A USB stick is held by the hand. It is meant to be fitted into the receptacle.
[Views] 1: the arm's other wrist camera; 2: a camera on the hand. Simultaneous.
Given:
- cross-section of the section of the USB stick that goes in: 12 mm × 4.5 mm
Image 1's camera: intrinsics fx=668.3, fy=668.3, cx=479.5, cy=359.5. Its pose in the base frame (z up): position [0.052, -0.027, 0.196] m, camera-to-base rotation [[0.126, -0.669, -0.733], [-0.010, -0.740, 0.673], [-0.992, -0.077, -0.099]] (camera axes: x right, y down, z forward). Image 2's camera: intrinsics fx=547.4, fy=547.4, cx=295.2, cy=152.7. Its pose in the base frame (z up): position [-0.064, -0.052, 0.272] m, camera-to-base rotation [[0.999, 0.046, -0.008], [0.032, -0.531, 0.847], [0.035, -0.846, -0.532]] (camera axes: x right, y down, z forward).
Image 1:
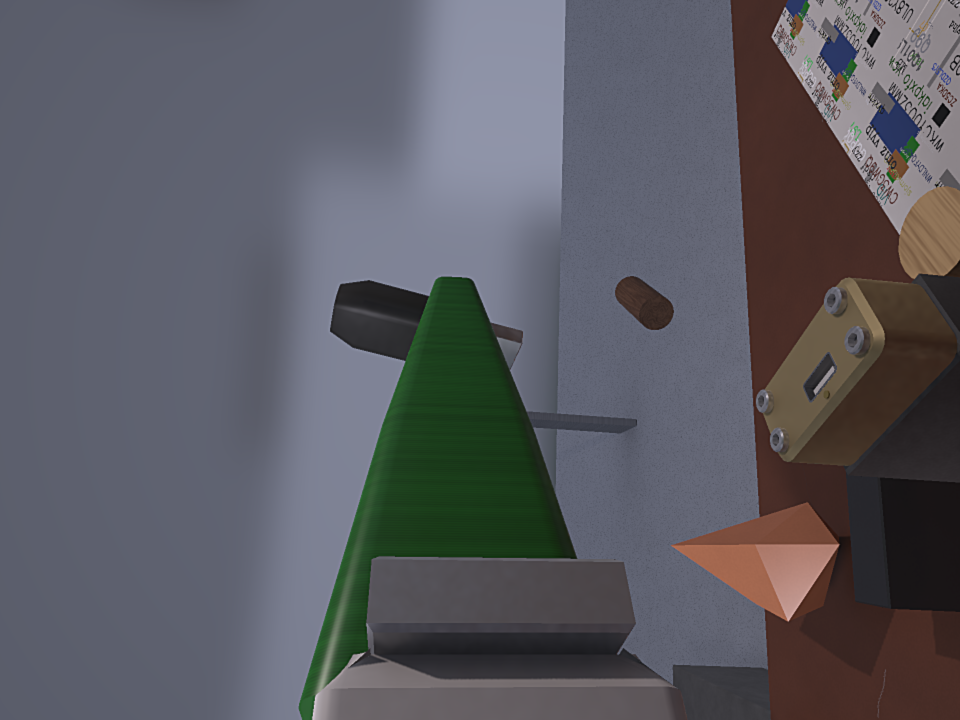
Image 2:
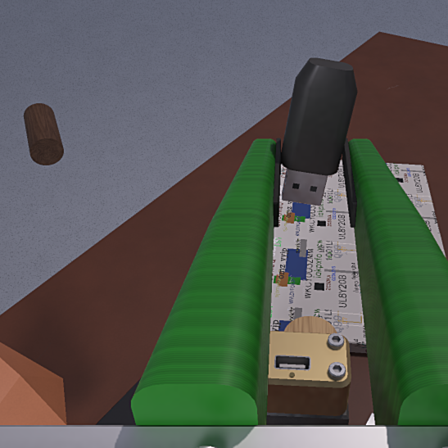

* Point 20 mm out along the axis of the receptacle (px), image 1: [743, 371]
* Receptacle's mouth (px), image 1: [819, 377]
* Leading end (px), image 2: [300, 199]
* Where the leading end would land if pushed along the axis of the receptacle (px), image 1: [820, 378]

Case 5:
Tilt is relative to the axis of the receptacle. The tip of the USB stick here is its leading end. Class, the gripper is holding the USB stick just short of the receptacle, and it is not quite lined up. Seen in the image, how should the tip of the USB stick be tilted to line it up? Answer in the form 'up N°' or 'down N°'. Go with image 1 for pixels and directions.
up 9.7°
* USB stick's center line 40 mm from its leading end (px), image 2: [328, 75]
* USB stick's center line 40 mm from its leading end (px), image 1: [349, 311]
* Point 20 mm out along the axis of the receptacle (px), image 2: [294, 326]

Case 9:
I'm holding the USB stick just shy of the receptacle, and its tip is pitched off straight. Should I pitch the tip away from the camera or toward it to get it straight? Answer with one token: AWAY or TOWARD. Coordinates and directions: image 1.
TOWARD
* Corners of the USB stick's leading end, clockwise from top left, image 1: [523, 330], [522, 343], [507, 377], [508, 364]
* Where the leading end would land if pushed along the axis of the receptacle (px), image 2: [292, 363]
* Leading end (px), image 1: [515, 354]
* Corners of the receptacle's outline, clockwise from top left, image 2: [276, 355], [309, 357], [309, 369], [275, 367]
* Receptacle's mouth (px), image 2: [292, 362]
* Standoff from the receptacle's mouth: 77.3 mm
